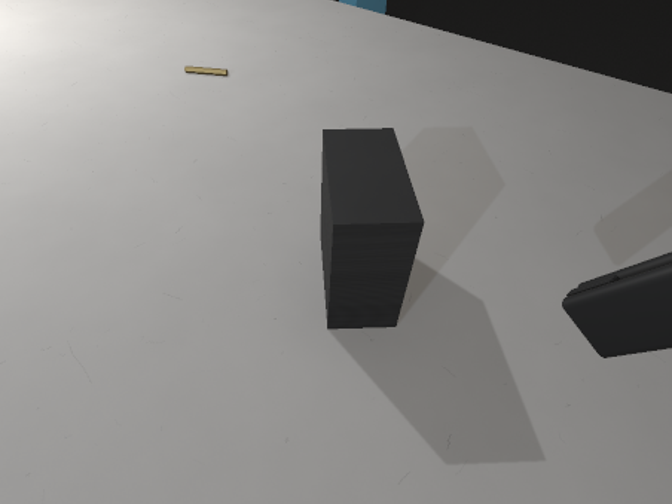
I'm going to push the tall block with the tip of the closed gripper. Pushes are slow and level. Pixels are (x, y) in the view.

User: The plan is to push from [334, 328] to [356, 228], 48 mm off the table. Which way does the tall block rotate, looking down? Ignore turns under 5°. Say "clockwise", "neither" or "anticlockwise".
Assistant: neither
